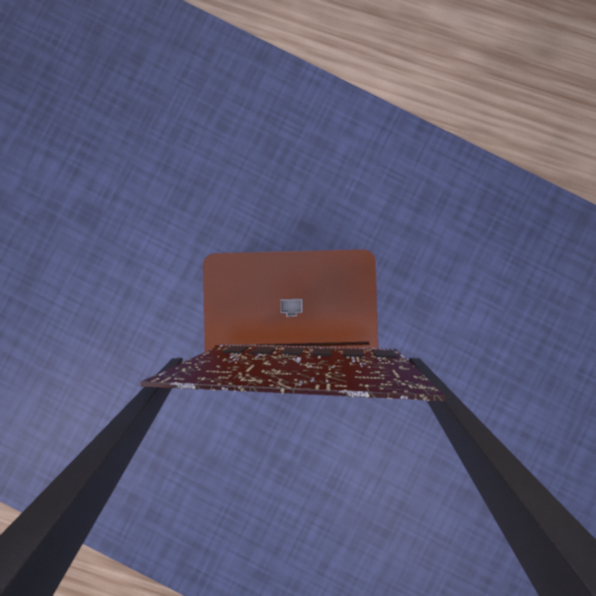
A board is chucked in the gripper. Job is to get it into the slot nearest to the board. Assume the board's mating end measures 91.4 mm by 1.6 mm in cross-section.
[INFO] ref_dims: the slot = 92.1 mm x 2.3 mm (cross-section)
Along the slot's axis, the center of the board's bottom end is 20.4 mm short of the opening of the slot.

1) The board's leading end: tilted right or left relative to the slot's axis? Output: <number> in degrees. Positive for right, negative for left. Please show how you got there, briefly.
Leading end at (305, 347)
50 mm back along its center line: (290, 374)
If it were straight, that would be at (309, 374)
The difference has a component of 19.2 px left
At about 2.83 px/mm, that's 19.2 / 2.83 = 6.8 mm
Its back end leans asin(6.8 / 50) = 8° that way, so its leading end points right
Final answer: +8

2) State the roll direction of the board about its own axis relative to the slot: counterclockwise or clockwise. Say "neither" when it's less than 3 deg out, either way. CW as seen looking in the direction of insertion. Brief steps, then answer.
Across its leading end, its midline runs from (226, 345) to (390, 349)
Matched to the slot, that would run from (226, 347) to (390, 347)
So it's rolled about 1° clockwise
Final answer: neither

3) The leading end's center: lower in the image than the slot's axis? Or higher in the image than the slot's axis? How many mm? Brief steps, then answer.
Leading end at (305, 347), slot at (292, 345)
Gap along the axis ≈ 20.4 mm
Pushed straight in, it lands at (304, 341)
Its miss has a component of 4.0 px up in the image
Scale that way ≈ 1.69 px/mm
Offset = 4.0 / 1.69 = 2.4 mm
Final answer: higher, 2.4 mm

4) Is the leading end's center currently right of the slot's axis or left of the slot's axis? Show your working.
Leading end at (305, 347), slot at (292, 345)
Gap along the axis ≈ 20.4 mm
Pushed straight in, it lands at (304, 341)
Its miss has a component of 11.9 px right
Scale that way ≈ 1.68 px/mm
Offset = 11.9 / 1.68 = 7.1 mm
Final answer: right
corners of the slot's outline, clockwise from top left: (217, 345), (366, 341), (367, 345), (217, 349)
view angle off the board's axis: 12 deg
